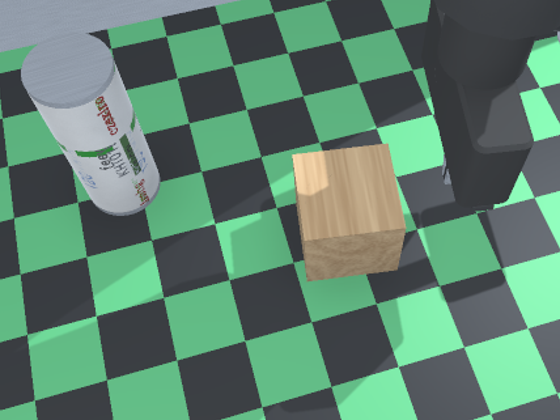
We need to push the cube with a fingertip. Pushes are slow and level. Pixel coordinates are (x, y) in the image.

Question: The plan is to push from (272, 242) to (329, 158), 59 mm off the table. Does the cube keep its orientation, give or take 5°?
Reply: No
